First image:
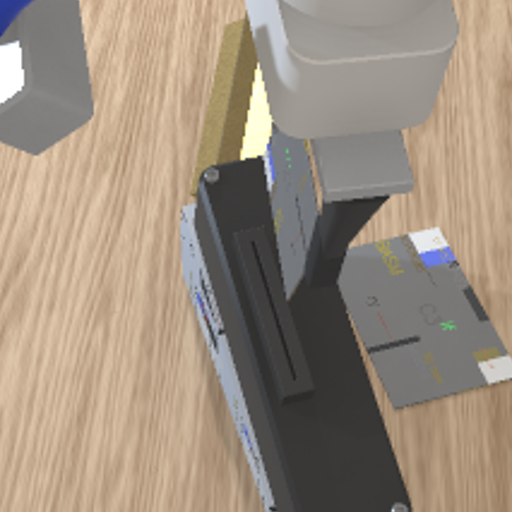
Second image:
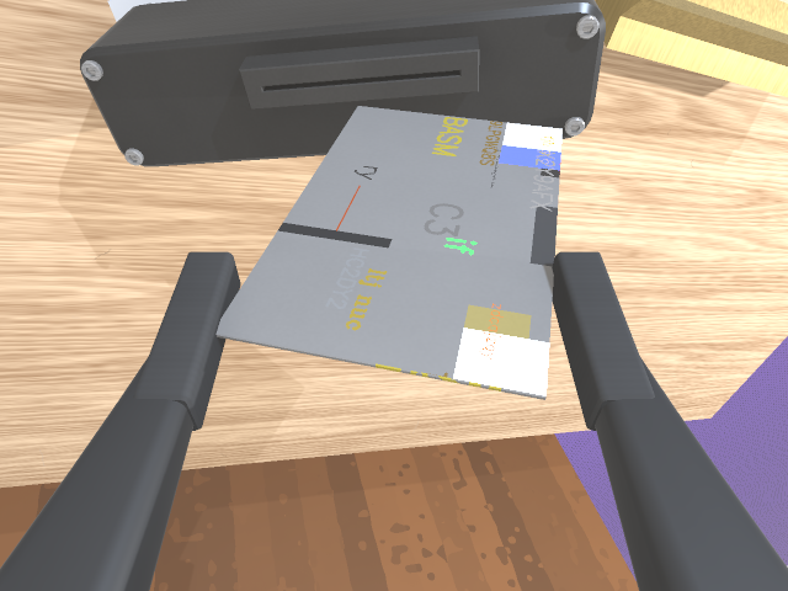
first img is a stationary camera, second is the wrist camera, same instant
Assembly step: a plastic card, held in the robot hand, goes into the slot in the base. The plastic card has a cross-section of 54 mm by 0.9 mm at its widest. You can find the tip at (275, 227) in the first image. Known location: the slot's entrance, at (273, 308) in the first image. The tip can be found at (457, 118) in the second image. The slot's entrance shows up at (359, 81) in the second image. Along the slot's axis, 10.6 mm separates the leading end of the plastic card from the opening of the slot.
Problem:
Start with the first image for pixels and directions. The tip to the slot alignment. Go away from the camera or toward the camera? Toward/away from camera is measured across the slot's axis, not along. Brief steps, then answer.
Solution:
The first image: tip at (275, 227), slot at (273, 308)
The second image: tip at (457, 118), slot at (359, 81)
Let g be the gap along the axis, d the offset away from the first image's camera, and s the offset to the right in the first image
s ≈ -6.2 mm
In the first image it looks 28.2 mm out along the axis: 0.4 g + 0.92 d + 0.01 s = 28.2
In the second image it looks 26.9 mm across the axis (right is positive): 0.99 d - 0.15 s = 26.9
Solving: g = 10.3 mm, d = 26.2 mm
Answer: Toward
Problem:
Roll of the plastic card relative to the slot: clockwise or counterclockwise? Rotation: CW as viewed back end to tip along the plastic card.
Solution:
Clockwise
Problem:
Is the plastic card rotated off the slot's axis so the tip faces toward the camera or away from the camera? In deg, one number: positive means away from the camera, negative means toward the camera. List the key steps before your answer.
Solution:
If it were straight, the plastic card would be seen about 27° from end-on
It's seen about 16° from end-on
Its back end leans 27 - 16 = 11° toward the camera, so its tip points away from the camera
Answer: 11
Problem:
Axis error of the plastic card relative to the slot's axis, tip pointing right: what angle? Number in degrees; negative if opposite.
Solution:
-3
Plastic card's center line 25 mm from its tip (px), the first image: (284, 208)
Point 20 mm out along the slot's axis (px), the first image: (279, 286)
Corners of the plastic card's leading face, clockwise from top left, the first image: (263, 159), (266, 159), (288, 296), (286, 297)
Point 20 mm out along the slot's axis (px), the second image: (351, 117)
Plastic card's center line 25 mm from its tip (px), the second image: (440, 166)
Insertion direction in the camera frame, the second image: [0.05, -0.71, 0.70]
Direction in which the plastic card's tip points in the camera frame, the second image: [0.24, -0.67, 0.70]
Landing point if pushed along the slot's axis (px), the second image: (456, 99)
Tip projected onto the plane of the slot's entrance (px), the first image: (273, 240)
